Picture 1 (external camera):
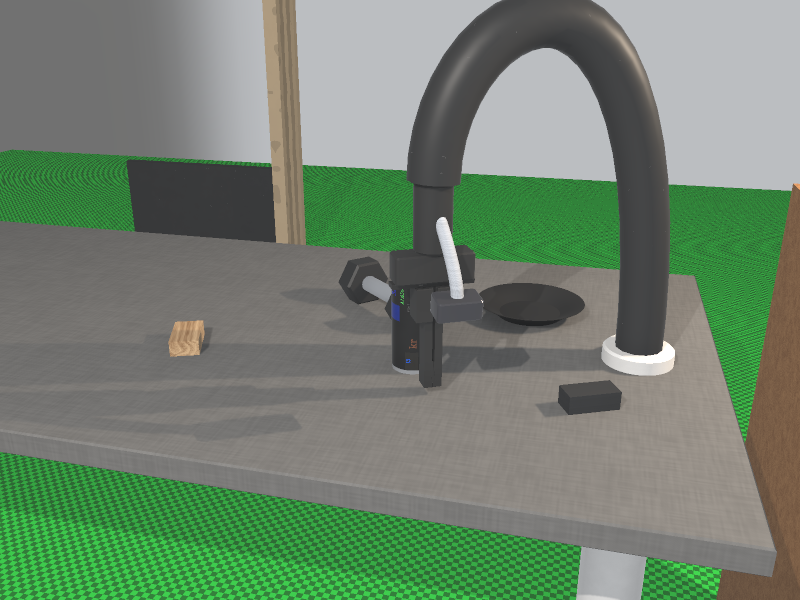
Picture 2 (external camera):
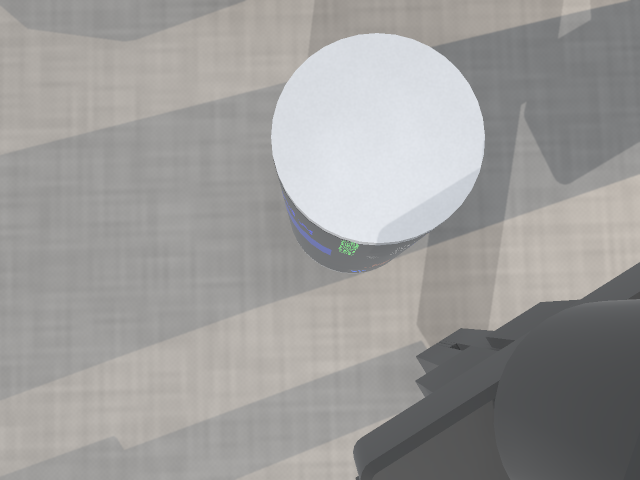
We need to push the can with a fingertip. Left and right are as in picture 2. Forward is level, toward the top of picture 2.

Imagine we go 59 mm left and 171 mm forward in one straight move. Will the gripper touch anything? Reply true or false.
true
